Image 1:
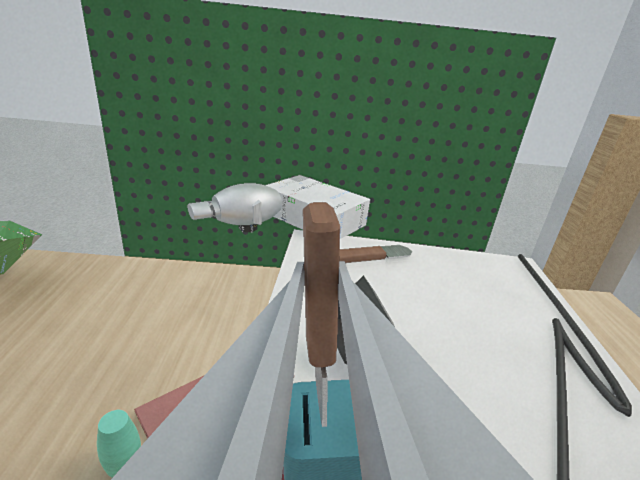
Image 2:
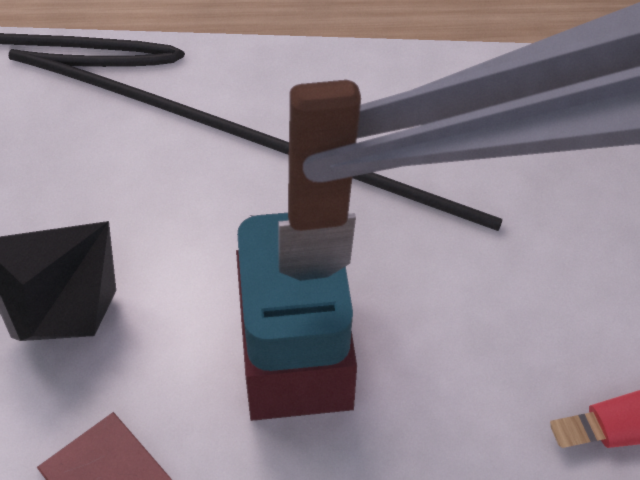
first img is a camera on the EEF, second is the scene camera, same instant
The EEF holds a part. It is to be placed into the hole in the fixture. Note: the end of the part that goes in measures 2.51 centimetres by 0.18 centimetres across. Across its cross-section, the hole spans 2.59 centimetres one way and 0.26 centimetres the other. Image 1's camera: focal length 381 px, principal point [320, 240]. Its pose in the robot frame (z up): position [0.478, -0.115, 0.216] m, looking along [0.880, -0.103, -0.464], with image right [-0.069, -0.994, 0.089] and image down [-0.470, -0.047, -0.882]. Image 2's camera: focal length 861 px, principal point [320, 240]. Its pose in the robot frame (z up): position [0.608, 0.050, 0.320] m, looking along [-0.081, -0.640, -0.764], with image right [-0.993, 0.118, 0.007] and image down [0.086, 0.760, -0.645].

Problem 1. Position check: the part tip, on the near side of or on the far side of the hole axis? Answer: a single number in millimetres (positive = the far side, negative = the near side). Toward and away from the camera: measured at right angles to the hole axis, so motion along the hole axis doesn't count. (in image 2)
6.7
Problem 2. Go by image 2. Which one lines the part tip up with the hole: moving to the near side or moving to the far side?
Near side
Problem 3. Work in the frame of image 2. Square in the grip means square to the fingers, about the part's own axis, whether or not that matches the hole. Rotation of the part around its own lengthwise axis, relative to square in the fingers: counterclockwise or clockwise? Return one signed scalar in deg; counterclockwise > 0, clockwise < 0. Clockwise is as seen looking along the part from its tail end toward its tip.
7
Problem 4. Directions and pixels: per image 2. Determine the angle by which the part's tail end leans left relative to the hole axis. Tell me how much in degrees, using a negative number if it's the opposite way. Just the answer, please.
-1
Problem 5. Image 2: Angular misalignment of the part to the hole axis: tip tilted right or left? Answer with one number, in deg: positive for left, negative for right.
1
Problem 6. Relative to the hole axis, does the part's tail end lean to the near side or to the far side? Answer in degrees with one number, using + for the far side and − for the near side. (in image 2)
0
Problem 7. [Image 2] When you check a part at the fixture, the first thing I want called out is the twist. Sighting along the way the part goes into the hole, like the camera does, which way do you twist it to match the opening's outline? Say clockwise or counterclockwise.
clockwise
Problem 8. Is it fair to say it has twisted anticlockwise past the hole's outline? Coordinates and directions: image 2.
Yes
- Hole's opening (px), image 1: [306, 417]
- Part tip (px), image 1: [320, 411]
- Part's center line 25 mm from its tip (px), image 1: [320, 370]
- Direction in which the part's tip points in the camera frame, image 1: [0.00, 0.87, 0.49]
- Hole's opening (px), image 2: [299, 309]
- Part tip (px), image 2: [313, 278]
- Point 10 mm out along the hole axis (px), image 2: [299, 295]
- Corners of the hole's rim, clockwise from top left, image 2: [263, 310], [334, 303], [335, 309], [264, 316]
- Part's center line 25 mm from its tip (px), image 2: [316, 237]
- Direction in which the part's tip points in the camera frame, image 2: [-0.04, 0.57, 0.82]
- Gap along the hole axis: 10.9 mm
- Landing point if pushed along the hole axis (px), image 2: [313, 294]
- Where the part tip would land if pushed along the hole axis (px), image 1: [320, 428]
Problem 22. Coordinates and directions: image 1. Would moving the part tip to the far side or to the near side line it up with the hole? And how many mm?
5.5 mm to the far side
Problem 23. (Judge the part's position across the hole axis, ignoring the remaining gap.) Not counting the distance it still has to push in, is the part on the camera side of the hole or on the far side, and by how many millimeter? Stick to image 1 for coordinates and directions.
On the camera side, 5.5 mm.
